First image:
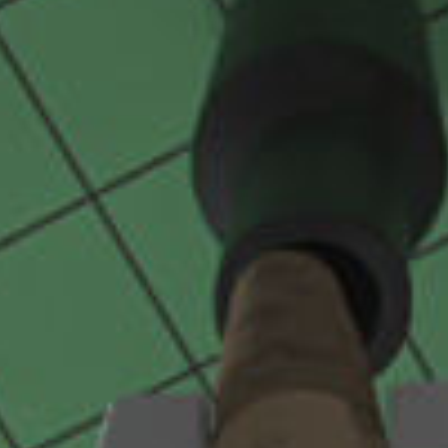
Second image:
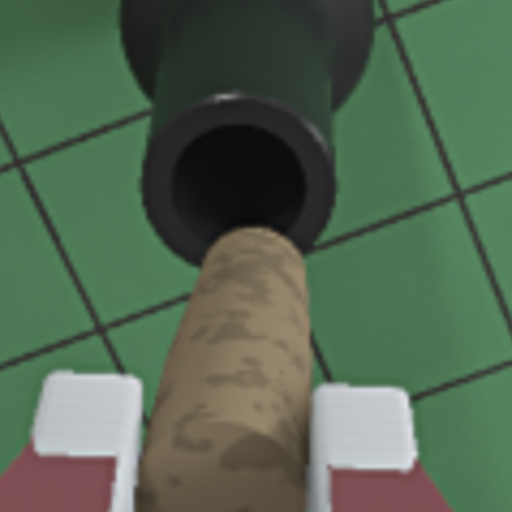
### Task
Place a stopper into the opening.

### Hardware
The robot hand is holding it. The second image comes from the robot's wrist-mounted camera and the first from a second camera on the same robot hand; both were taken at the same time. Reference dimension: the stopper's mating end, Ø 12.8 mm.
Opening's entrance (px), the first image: [312, 307]
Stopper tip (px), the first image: [287, 302]
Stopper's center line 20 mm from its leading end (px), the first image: [293, 374]
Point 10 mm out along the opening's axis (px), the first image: [310, 339]
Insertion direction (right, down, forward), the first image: [-0.03, -0.33, 0.94]
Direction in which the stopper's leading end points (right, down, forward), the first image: [-0.08, -0.32, 0.94]
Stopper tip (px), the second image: [254, 276]
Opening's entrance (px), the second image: [238, 188]
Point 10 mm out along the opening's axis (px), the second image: [236, 226]
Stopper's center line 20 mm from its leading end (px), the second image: [239, 368]
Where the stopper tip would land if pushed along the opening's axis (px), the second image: [255, 229]
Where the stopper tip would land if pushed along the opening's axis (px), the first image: [290, 265]

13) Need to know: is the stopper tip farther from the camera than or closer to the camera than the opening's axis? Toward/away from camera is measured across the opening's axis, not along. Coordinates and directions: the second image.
Farther

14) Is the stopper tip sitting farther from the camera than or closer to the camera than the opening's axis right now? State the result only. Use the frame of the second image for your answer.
Farther

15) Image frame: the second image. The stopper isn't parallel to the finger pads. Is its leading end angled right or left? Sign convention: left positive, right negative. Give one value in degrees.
-3.0

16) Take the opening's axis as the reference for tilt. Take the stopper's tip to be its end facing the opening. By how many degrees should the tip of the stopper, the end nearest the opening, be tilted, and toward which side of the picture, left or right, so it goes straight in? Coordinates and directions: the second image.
2.9° to the left

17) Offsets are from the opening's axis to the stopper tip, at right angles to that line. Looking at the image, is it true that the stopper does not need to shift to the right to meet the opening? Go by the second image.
Yes

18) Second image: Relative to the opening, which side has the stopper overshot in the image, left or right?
Right

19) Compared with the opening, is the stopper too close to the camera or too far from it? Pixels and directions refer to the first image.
Too close

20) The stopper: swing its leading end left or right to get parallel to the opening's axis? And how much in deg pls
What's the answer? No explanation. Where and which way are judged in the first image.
2.8° right

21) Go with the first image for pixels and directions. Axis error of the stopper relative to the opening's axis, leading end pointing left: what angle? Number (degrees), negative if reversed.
2.8

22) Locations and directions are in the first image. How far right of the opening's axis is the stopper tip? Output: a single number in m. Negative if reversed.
-0.0024

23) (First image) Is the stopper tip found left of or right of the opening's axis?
Left
